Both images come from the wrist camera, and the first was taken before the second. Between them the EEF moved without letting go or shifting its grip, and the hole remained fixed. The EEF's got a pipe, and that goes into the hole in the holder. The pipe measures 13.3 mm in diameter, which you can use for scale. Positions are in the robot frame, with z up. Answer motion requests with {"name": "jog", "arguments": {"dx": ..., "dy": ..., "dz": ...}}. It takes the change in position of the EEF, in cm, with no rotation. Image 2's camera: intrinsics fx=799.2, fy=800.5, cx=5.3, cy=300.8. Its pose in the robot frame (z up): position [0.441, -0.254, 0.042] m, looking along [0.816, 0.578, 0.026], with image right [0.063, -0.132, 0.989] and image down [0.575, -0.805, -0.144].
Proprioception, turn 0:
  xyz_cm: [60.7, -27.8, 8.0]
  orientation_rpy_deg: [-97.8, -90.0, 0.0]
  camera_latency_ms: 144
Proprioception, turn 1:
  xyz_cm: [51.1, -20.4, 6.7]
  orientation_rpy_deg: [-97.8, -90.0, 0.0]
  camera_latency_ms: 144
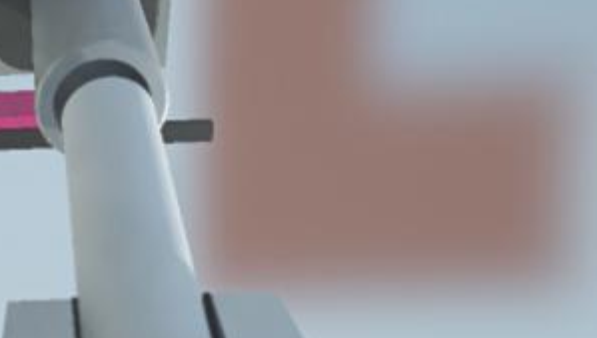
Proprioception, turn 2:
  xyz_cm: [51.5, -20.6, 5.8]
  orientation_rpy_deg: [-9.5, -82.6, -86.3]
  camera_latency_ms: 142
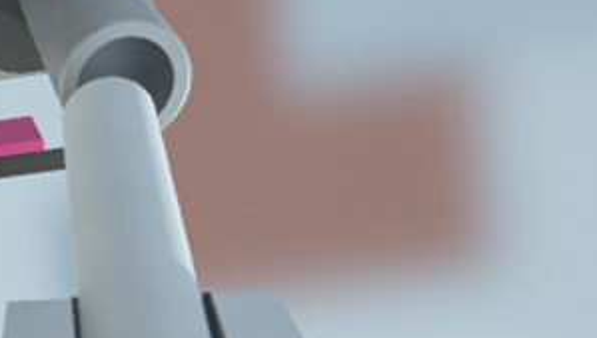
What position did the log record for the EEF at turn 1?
[51.1, -20.4, 6.7]
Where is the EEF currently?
[51.5, -20.6, 5.8]
